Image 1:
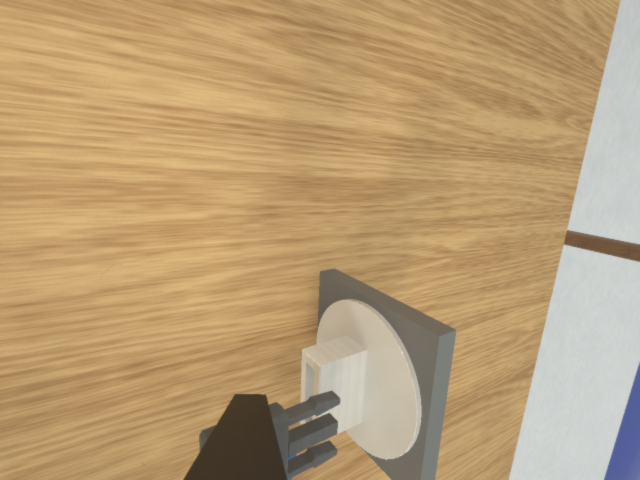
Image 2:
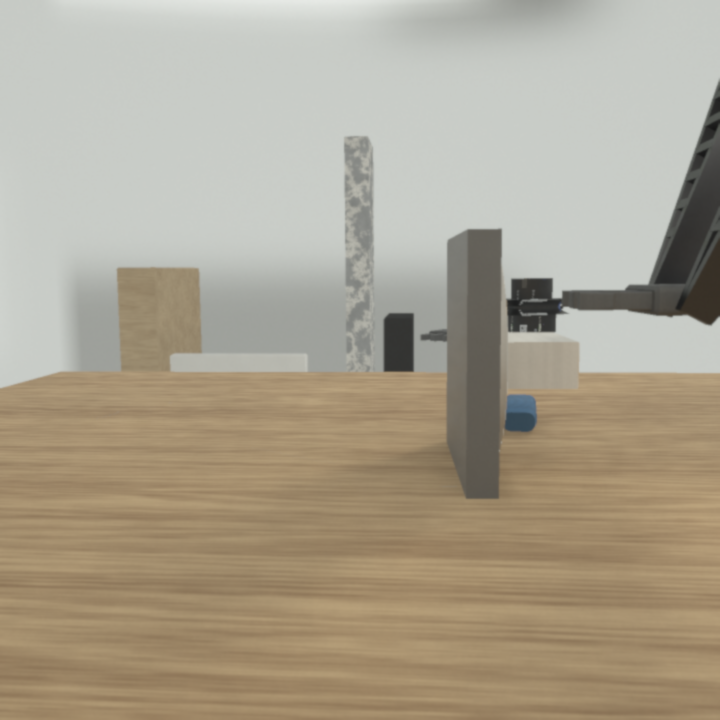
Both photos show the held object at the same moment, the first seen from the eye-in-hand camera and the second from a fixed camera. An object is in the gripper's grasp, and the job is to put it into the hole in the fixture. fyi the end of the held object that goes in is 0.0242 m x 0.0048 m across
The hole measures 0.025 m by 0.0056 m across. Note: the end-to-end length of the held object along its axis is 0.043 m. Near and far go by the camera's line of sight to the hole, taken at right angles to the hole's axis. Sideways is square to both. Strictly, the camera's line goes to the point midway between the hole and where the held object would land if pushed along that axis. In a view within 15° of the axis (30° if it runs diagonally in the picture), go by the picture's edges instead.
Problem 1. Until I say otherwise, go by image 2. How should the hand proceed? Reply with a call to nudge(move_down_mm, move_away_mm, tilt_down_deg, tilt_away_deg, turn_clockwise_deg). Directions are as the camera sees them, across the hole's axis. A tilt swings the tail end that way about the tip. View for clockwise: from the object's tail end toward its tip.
nudge(16.4, 2.3, 0, 0, 0)
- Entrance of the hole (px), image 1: (309, 396)
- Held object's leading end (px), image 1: (334, 422)
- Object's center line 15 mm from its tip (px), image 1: (294, 441)
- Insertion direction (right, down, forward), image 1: [0.83, -0.11, 0.54]
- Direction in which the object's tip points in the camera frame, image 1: [0.83, -0.11, 0.54]
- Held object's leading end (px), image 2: (570, 299)
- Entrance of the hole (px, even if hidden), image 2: (565, 358)
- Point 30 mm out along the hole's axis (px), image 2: (673, 358)
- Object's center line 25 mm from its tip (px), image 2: (661, 299)
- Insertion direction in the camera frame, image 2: [-1.00, 0.00, 0.04]
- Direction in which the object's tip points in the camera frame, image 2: [-1.00, 0.00, 0.04]
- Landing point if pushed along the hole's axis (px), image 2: (568, 299)
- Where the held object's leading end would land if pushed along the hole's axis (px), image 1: (335, 422)
